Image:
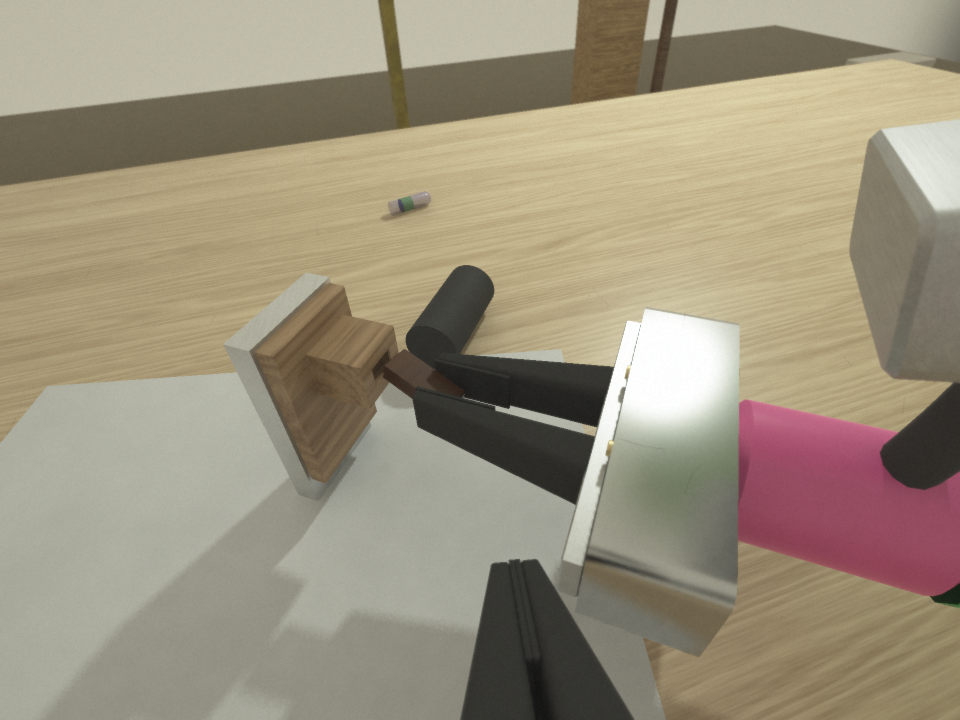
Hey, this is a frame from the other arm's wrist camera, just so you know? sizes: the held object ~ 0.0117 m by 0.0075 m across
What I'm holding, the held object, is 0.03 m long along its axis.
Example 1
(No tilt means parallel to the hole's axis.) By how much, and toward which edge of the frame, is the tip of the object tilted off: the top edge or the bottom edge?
20° toward the top edge
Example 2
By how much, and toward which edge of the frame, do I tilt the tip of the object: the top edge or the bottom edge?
20° toward the bottom edge
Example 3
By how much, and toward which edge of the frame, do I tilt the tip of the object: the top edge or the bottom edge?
20° toward the bottom edge
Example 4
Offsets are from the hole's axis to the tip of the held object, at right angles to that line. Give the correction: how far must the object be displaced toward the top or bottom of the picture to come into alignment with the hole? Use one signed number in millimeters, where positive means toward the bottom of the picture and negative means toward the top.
+3 mm
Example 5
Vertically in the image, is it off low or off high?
High
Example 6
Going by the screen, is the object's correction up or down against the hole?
The correction is down on the screen.
